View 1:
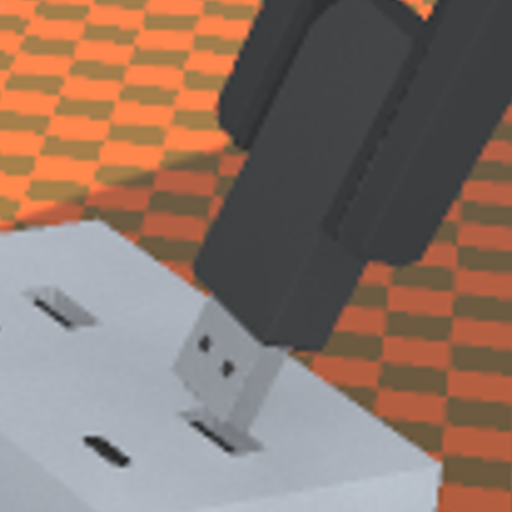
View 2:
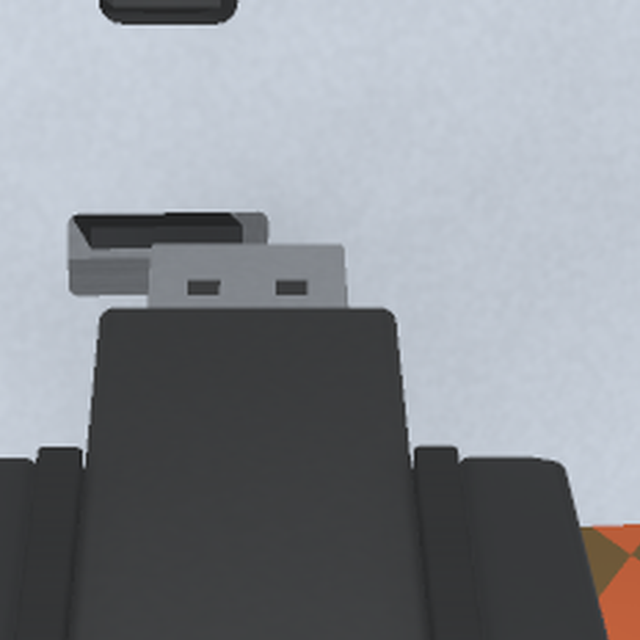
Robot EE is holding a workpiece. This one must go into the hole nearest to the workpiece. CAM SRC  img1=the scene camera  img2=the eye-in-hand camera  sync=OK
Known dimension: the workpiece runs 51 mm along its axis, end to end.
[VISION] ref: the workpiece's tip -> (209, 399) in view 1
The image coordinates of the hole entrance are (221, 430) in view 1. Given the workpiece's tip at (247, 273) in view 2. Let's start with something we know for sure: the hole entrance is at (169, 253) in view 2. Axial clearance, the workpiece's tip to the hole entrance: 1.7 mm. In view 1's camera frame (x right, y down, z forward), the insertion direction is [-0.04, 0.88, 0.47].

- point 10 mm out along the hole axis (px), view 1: (230, 351)
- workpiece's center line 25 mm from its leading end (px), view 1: (303, 216)
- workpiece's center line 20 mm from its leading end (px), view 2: (248, 449)
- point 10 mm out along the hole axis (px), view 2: (193, 286)
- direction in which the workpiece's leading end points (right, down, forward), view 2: [-0.04, -0.59, 0.81]
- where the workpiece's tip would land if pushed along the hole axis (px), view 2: (243, 268)
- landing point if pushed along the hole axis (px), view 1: (208, 413)
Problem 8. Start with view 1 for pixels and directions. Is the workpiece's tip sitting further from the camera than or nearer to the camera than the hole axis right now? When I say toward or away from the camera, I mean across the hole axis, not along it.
further
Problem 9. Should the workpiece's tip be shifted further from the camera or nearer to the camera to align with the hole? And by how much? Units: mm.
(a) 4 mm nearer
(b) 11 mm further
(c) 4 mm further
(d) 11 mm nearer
a
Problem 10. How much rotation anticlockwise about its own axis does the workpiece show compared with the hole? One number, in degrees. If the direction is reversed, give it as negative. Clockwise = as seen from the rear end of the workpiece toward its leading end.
2
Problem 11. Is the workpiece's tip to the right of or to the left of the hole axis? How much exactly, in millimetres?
2 mm left
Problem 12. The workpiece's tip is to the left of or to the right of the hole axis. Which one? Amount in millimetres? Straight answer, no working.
2 mm left
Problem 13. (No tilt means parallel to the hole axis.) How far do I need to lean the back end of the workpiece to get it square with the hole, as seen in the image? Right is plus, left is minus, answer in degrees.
-20°
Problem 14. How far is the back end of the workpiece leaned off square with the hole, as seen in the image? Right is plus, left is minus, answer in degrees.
20°
